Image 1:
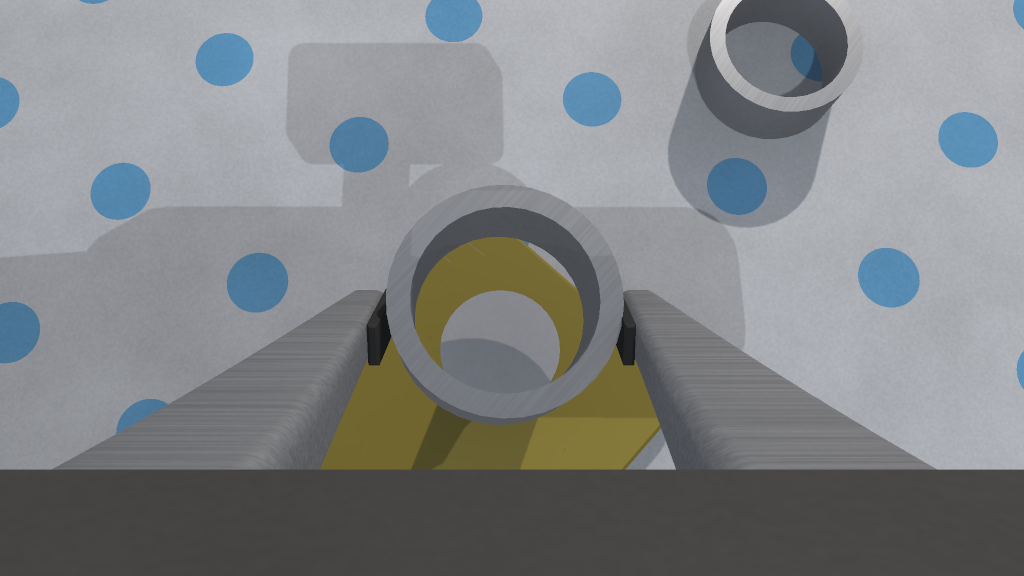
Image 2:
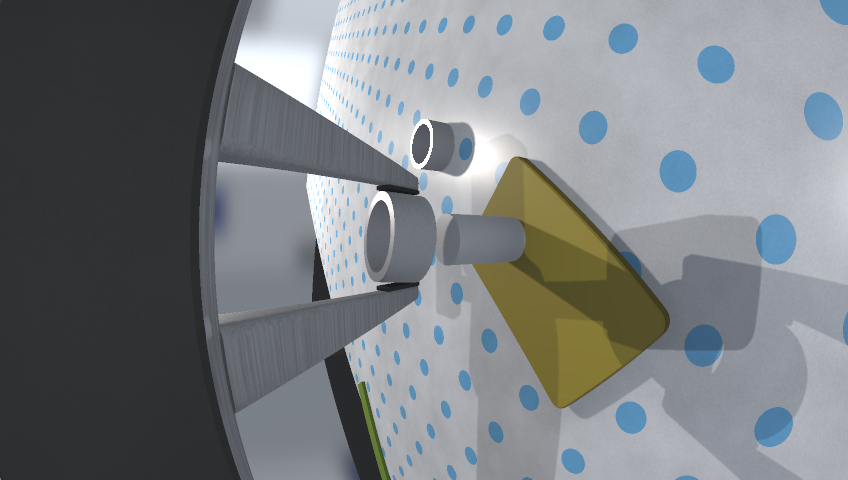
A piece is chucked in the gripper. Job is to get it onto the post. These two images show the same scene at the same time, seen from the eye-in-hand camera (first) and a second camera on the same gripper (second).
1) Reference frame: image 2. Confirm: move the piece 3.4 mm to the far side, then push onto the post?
Not yet. That move goes the wrong way. Swing the piece's rear end 4.1° toward the bottom of the picture, pivoting on its leading end. Move the piece 3.4 mm to the near side. Then guide it straight on.
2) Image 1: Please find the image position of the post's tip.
(500, 348)
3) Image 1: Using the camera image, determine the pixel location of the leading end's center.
(499, 318)
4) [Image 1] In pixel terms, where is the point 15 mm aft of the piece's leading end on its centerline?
(505, 299)
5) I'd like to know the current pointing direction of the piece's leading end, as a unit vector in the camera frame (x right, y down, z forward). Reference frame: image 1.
[-0.07, 0.22, 0.97]
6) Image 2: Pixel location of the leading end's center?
(415, 239)
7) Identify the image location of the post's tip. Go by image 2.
(445, 239)
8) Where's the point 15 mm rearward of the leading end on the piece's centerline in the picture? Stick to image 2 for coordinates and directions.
(379, 236)
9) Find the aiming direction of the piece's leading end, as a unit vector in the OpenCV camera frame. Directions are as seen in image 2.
[0.89, 0.07, 0.46]
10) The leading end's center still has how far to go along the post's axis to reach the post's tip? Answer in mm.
12.1 mm
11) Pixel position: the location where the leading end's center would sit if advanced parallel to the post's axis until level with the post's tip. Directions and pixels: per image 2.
(441, 239)
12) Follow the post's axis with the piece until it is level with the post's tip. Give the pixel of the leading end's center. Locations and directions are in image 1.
(500, 330)
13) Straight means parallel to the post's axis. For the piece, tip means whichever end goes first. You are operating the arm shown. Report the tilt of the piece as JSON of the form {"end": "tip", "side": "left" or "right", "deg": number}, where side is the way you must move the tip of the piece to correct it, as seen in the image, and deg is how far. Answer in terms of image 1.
{"end": "tip", "side": "right", "deg": 4.1}
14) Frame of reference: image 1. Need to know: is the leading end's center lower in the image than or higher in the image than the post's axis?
higher
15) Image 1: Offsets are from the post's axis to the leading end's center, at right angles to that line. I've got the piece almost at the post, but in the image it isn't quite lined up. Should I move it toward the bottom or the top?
bottom
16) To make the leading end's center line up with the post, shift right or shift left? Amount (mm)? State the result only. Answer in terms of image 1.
left, 0.1 mm
